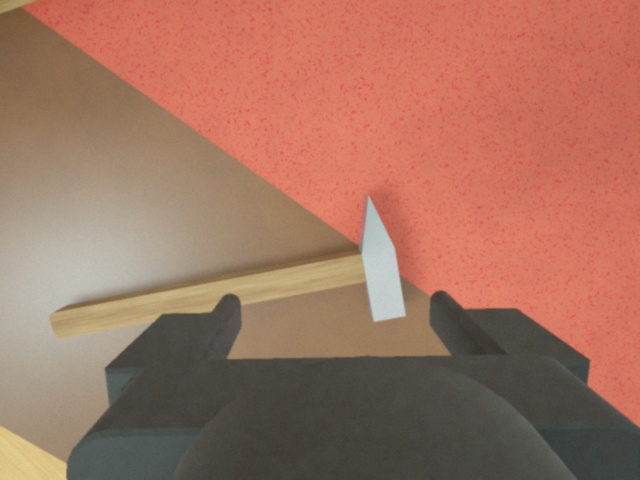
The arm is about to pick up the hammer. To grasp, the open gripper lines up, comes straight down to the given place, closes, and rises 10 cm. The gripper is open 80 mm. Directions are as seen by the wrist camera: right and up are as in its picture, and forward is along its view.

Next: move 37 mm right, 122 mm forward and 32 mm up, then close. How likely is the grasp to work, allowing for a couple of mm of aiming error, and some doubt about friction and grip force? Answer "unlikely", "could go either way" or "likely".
likely

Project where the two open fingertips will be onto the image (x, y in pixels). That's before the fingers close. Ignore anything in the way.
[325, 238] and [432, 236]

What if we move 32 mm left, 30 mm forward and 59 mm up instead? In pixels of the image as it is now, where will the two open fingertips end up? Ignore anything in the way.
[191, 183] and [348, 181]

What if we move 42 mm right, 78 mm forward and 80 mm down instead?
[334, 415] and [460, 413]

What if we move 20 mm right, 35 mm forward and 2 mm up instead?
[294, 294] and [448, 292]

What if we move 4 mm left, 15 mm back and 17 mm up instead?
[224, 276] and [429, 273]
